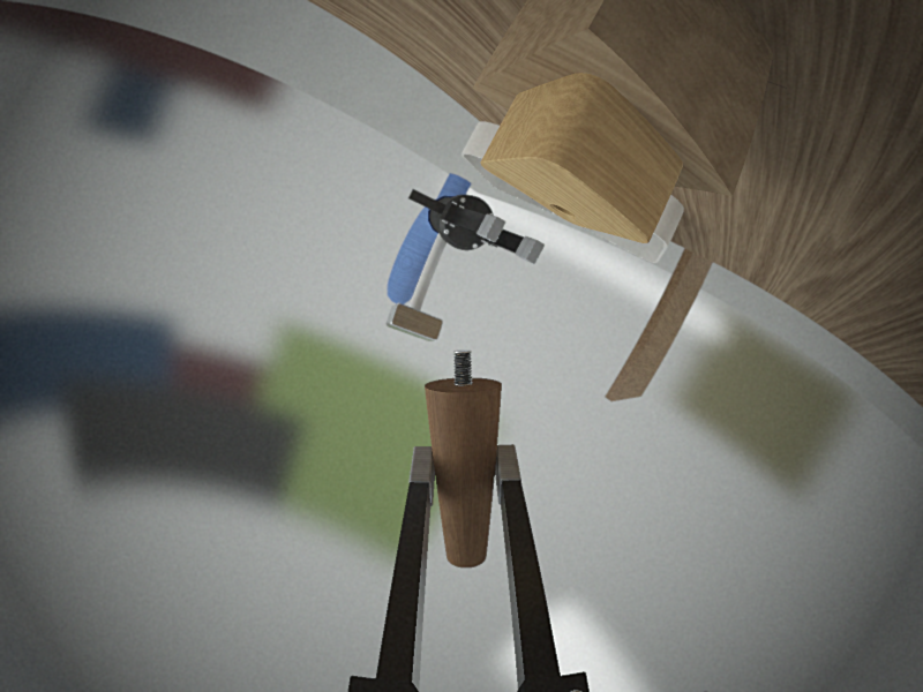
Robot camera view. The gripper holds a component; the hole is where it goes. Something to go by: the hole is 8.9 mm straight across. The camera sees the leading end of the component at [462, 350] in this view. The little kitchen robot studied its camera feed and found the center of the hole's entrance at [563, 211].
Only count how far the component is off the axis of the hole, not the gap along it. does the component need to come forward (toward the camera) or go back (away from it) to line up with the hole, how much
forward, 18.8 mm
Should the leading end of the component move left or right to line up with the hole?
right
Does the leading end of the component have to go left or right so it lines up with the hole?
right
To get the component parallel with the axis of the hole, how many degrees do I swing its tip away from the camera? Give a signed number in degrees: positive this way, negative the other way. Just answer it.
-7
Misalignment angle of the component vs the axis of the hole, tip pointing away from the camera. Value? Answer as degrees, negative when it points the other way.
7
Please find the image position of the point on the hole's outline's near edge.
[564, 209]
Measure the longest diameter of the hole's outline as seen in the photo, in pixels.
26 px
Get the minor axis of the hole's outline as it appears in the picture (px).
5 px
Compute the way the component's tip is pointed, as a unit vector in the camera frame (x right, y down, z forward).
[-0.02, -1.00, -0.10]
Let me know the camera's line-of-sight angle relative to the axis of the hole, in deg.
78°
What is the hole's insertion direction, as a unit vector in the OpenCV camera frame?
[0.44, -0.86, -0.25]
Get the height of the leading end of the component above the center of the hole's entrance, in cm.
6.56 cm
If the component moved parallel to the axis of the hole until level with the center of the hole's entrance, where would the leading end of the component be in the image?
[535, 208]
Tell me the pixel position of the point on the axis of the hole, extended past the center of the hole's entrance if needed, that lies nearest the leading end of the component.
[478, 373]
